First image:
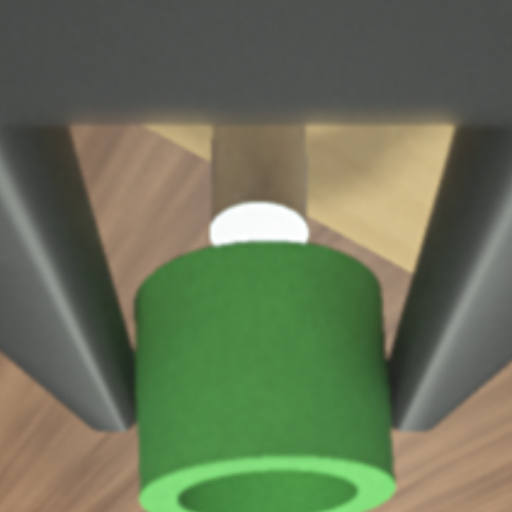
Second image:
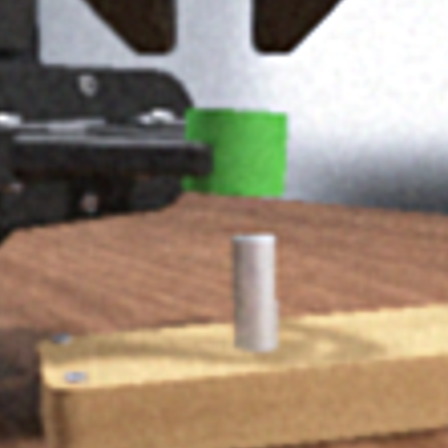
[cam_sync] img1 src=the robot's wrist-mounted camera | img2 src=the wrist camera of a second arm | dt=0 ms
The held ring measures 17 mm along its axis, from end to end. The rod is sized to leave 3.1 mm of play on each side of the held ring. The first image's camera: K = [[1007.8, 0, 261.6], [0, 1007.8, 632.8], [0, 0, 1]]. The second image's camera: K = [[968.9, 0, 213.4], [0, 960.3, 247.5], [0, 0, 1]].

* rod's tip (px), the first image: [258, 234]
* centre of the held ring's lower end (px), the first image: [257, 302]
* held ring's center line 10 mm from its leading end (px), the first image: [263, 415]
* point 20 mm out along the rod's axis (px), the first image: [258, 439]
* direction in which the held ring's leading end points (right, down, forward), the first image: [-0.05, -0.99, 0.14]
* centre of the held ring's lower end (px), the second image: [233, 192]
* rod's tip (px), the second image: [252, 237]
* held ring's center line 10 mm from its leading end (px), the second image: [236, 144]
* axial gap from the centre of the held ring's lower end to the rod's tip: 0.94 cm
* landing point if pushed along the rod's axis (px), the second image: [235, 236]
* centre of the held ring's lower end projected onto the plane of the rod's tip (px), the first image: [257, 204]

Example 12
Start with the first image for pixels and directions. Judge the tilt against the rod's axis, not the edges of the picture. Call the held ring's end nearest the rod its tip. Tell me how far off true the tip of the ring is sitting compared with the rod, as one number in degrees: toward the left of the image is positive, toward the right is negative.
3°

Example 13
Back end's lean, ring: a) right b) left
a

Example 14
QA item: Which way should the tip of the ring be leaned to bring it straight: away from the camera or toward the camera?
The tip should be leaned 4° away from the camera.

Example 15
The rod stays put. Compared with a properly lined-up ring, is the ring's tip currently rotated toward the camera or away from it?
The tip is rotated 4° toward the camera.

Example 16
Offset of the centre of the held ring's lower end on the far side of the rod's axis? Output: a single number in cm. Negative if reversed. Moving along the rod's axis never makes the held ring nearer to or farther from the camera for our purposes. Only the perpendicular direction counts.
-0.43

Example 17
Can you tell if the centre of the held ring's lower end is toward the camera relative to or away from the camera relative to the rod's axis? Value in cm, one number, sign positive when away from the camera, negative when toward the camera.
-0.43

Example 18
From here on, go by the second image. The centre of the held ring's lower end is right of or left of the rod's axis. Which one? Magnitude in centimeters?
0.36 cm left
